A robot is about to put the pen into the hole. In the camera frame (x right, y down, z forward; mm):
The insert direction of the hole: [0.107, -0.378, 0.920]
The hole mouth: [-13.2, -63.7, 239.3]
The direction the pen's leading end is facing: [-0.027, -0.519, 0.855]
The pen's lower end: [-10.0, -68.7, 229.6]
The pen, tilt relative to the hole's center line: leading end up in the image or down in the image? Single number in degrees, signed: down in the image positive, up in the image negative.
-9
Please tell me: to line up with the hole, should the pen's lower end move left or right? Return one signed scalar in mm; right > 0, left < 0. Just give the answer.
-3.9
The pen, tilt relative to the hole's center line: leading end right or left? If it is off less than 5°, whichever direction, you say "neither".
Left
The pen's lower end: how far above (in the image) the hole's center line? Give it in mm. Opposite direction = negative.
+8.3
